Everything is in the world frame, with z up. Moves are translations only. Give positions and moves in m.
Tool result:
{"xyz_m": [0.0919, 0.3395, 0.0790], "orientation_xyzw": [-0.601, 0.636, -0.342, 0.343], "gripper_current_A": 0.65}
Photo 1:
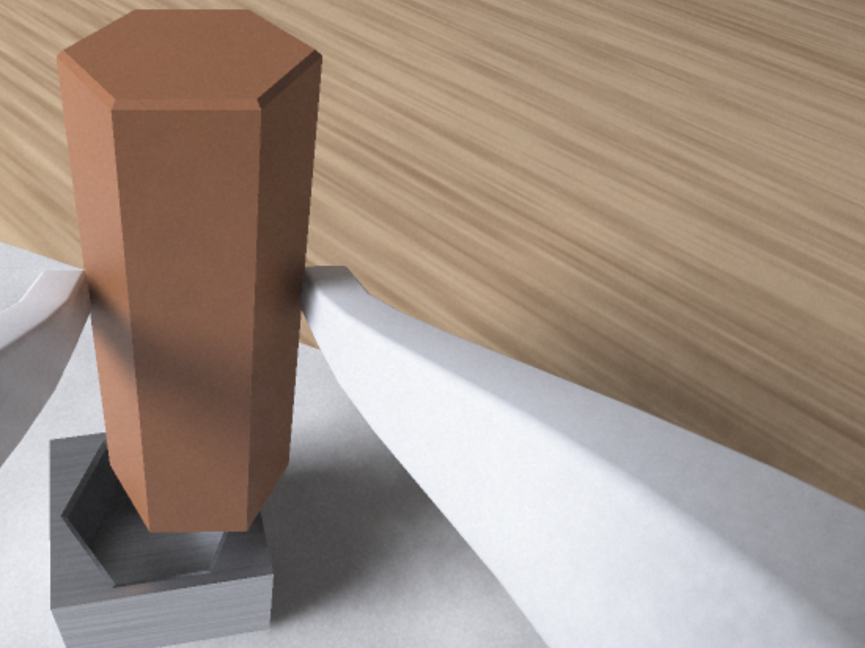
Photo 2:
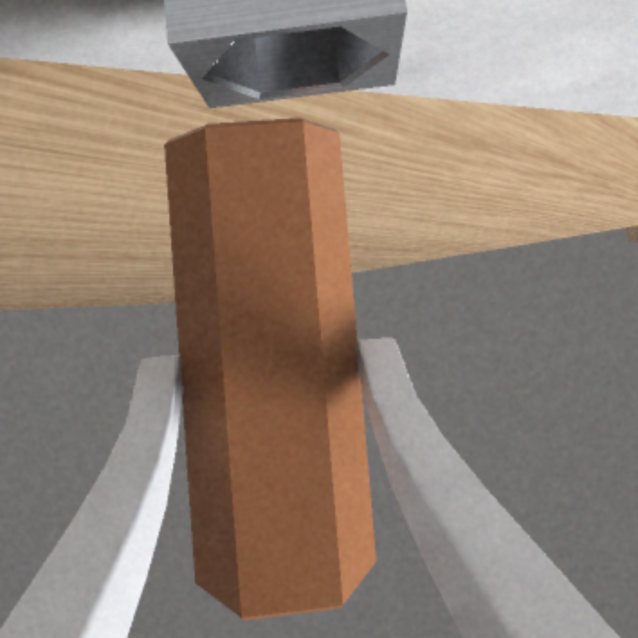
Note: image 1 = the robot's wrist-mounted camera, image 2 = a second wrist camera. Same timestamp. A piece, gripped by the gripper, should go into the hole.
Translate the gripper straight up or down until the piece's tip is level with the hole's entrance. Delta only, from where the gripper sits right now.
[0.0000, 0.0000, -0.0123]
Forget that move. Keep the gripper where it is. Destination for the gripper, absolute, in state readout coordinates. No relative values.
[0.0919, 0.3395, 0.0790]
